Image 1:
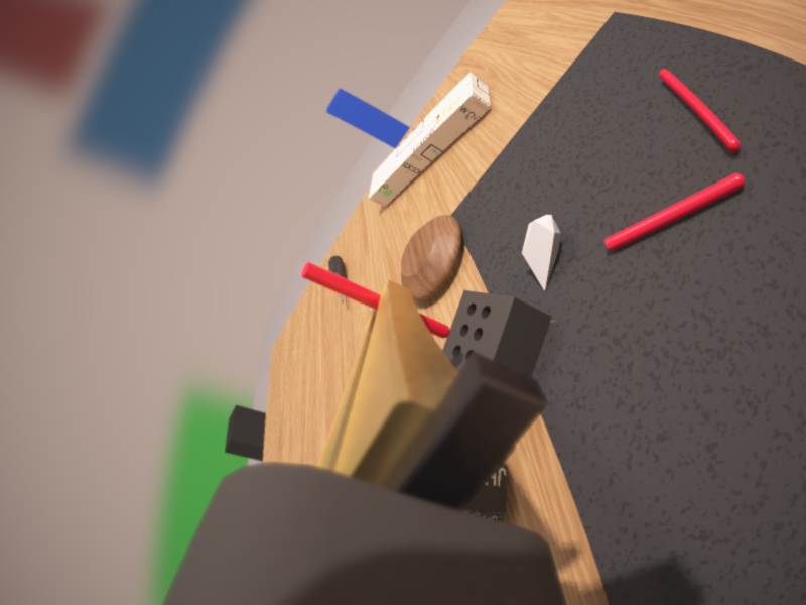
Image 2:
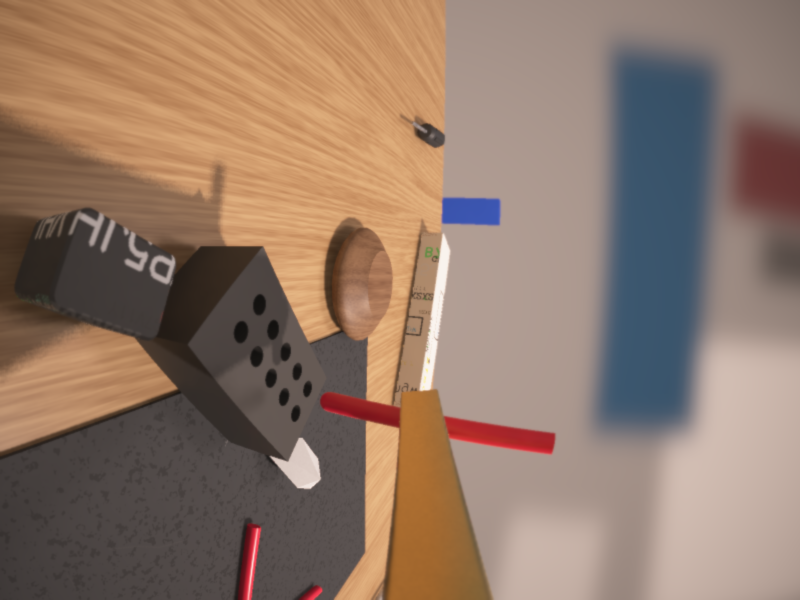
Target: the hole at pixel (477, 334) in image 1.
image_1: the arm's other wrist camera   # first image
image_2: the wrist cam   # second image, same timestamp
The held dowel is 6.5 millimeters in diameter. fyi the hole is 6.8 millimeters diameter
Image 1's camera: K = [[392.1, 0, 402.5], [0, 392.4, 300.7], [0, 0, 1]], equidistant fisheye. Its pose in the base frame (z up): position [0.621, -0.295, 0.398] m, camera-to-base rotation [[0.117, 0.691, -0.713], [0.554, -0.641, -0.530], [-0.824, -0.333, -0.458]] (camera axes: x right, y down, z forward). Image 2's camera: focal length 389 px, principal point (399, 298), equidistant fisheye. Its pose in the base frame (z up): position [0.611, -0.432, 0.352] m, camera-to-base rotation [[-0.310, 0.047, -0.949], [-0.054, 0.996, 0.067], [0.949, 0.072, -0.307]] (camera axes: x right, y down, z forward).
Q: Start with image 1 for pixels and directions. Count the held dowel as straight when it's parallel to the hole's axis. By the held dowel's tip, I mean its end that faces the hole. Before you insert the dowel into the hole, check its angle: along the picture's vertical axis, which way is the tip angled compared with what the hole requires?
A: Down
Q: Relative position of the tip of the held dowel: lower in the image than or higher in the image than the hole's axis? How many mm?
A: Lower, 4.9 mm
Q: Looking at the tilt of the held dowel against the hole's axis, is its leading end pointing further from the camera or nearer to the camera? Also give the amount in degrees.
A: Further, 1 deg
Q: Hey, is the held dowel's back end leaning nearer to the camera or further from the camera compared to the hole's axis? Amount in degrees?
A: Nearer, 1 deg
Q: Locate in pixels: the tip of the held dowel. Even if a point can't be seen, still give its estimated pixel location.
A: (448, 333)
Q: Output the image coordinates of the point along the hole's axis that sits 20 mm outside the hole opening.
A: (447, 321)
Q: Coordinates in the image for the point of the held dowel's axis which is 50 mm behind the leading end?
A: (356, 292)
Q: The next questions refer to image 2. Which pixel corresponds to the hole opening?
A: (284, 397)
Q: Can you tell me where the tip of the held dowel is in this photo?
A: (321, 399)
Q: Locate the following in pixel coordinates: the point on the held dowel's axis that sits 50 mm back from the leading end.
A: (474, 432)
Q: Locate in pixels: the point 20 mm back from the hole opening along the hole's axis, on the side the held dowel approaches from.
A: (333, 407)
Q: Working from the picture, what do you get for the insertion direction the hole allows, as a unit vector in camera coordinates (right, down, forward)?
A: [-0.95, -0.07, 0.31]
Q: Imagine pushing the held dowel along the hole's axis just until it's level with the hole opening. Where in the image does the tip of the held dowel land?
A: (278, 390)
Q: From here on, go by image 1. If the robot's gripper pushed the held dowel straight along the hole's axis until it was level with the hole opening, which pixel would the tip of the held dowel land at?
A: (475, 343)
